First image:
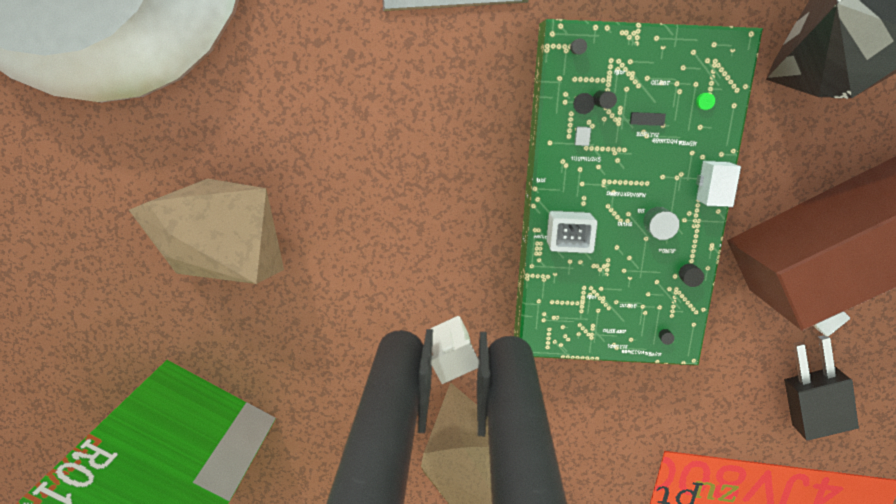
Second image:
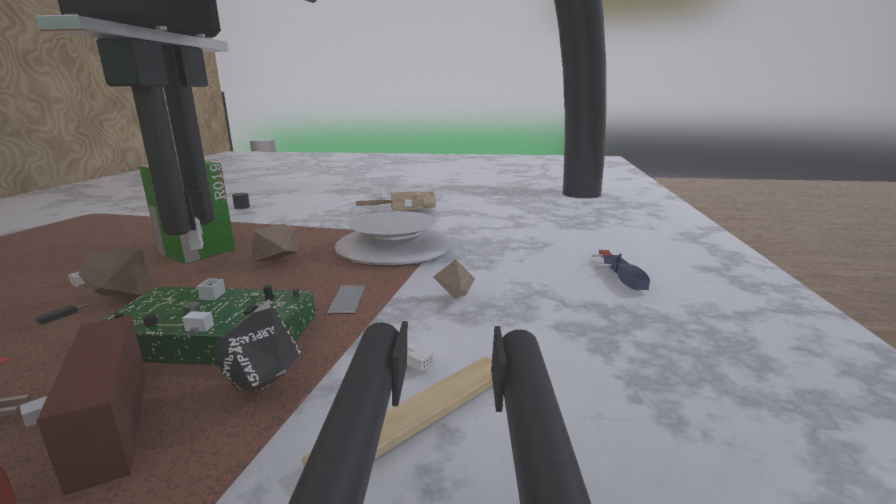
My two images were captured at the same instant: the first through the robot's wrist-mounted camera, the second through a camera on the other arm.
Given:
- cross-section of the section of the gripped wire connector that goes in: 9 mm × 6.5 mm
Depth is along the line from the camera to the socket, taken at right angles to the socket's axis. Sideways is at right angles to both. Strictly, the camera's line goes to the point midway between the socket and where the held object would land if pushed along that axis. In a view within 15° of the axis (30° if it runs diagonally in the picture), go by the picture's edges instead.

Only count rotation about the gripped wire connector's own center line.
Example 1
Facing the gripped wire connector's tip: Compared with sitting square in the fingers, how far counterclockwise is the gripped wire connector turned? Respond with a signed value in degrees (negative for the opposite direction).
-27

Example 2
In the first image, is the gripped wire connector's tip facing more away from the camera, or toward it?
Away

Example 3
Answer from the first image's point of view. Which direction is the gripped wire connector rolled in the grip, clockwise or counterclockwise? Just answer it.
Counterclockwise
